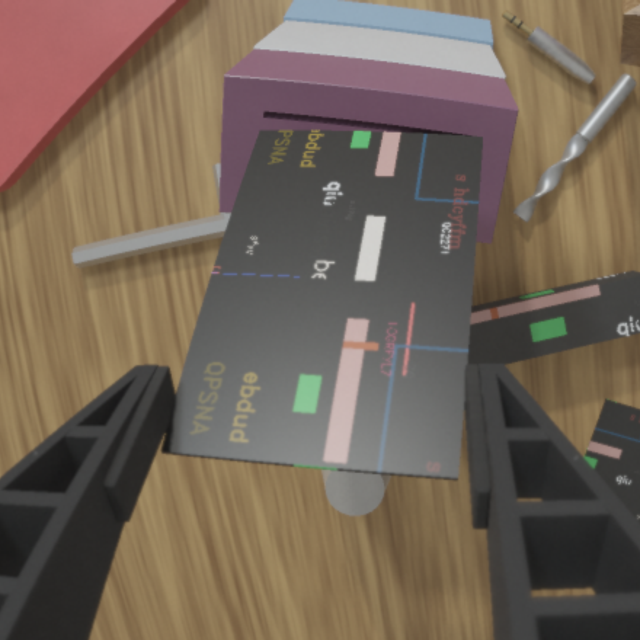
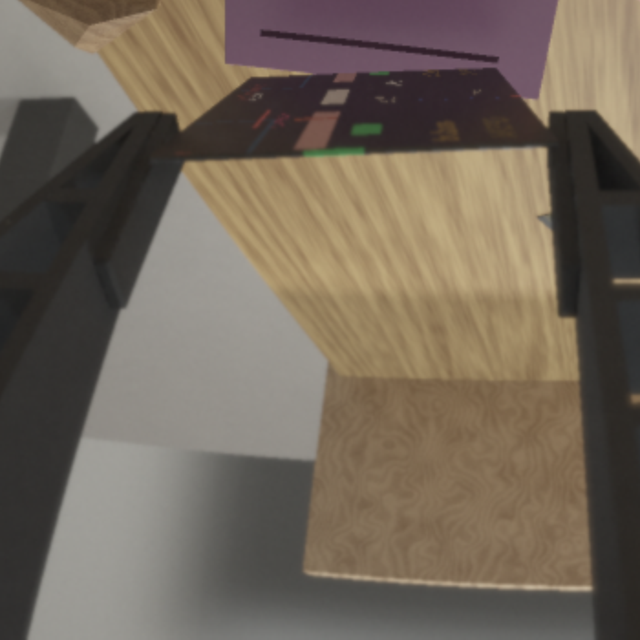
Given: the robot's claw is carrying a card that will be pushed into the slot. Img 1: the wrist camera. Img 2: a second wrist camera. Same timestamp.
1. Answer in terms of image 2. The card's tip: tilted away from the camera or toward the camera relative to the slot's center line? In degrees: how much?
25° away

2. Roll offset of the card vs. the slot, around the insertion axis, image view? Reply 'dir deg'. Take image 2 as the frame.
ccw 8

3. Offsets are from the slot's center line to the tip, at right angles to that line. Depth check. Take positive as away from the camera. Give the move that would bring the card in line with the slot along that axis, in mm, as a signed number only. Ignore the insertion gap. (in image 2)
-1.2

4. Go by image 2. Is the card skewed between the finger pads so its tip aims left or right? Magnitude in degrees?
5° left
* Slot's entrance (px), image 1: [371, 125]
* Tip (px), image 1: [369, 132]
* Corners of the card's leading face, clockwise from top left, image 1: [265, 129], [477, 135], [477, 138], [266, 132]
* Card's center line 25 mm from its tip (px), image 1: [353, 207]
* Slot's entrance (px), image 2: [378, 45]
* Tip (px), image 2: [372, 73]
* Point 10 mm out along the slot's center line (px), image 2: [373, 68]
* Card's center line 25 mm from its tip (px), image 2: [368, 89]
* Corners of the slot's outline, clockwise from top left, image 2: [262, 29], [496, 56], [495, 63], [262, 36]
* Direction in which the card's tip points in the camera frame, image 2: [-0.09, -0.19, 0.98]
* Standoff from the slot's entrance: 10.2 mm
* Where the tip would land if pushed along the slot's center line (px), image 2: [377, 50]
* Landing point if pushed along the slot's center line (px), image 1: [372, 121]
